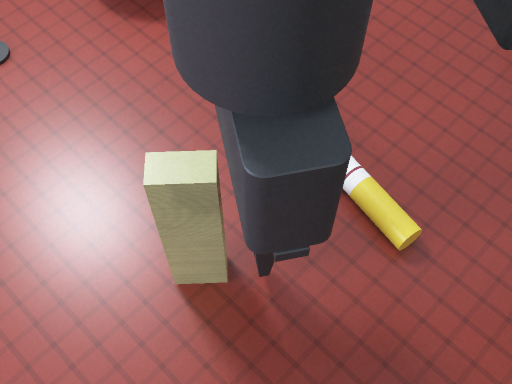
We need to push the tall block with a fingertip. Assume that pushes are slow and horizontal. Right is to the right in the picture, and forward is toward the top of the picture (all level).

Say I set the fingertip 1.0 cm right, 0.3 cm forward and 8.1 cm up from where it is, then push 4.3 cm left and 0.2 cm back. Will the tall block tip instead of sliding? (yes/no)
yes
